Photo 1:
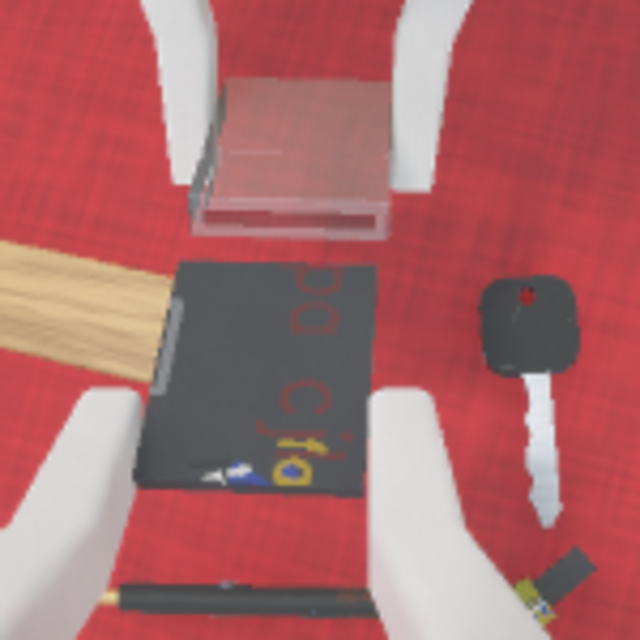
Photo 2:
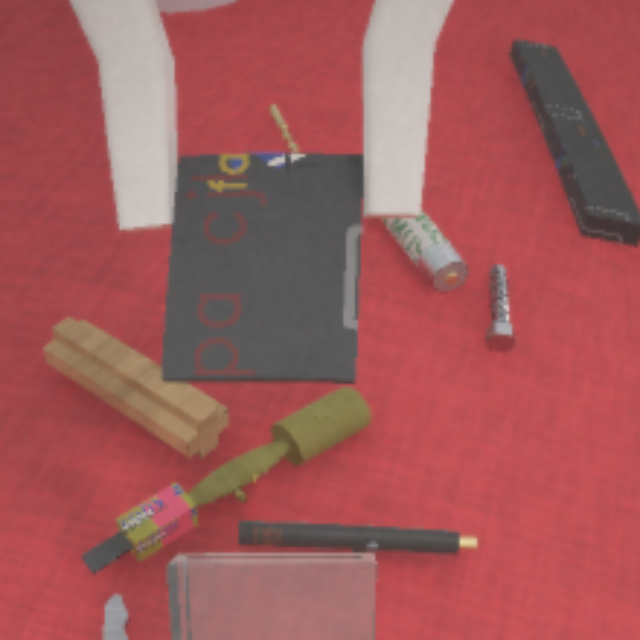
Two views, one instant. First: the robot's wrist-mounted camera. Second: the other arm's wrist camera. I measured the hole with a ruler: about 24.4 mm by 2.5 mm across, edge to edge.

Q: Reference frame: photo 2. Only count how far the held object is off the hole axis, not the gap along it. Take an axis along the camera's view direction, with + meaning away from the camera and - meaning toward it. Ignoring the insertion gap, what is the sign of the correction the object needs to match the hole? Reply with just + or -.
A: +
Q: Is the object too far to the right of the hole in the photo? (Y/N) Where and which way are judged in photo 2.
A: N
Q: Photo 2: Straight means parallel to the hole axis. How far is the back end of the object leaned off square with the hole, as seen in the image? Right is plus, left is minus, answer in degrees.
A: 3°
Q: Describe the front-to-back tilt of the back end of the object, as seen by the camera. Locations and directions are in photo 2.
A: Leaning away from the camera
